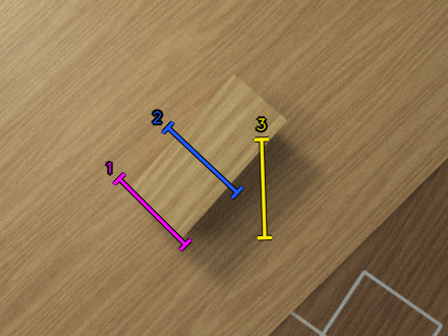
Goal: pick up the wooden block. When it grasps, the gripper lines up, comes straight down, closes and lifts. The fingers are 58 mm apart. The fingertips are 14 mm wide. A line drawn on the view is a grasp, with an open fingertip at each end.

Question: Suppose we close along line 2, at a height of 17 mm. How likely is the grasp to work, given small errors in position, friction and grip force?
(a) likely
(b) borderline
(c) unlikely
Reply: a
